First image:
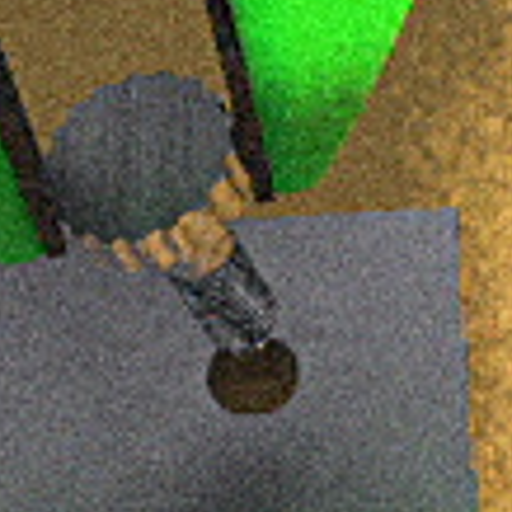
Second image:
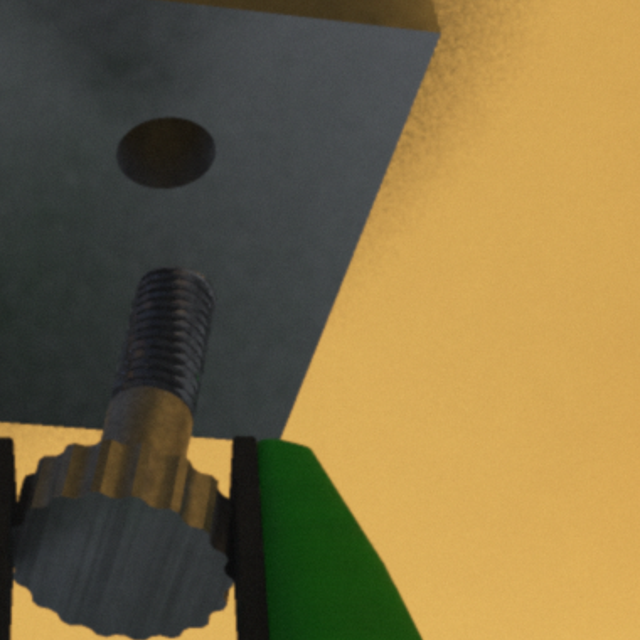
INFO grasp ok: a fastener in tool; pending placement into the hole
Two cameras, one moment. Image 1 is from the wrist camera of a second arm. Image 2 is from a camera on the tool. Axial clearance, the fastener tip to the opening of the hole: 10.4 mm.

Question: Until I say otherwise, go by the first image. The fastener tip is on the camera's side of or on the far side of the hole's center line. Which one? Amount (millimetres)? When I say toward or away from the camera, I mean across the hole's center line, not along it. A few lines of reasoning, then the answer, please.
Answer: The first image: leading end at (244,321), hole at (252,374)
The second image: leading end at (176,292), hole at (166,153)
Let g be the gap along the axis, d the offset away from the first image's camera, and s the offset to the right in the first image
s ≈ 0.0 mm
In the first image it looks 3.5 mm out along the axis: 0.47 g + 0.88 d = 3.5
In the second image it looks 8.4 mm out along the axis: 0.7 g - 0.71 d + 0.11 s = 8.4
Solving: g = 10.4 mm, d = -1.6 mm
So: Camera's side, 1.6 mm
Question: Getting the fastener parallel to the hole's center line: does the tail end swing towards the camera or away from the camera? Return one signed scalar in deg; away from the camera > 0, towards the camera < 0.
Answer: -3
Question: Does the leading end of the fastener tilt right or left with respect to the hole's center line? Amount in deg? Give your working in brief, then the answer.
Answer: Leading end at (244,321)
20 mm back along its center line: (139,160)
If it were straight, that would be at (216,157)
The difference has a component of 77.0 px left
At about 17.18 px/mm, that's 77.0 / 17.18 = 4.5 mm
Its tail end leans asin(4.5 / 20) = 13° that way, so its leading end points right
So: Right, 13°
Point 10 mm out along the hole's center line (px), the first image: (240,303)
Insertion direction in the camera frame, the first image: [0.01, 0.54, 0.84]
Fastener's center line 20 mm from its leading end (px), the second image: (119,560)
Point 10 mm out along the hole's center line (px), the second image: (177,270)
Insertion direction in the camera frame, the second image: [-0.06, -0.66, 0.75]
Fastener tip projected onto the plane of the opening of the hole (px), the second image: (164,171)
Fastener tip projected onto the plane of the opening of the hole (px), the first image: (256,395)
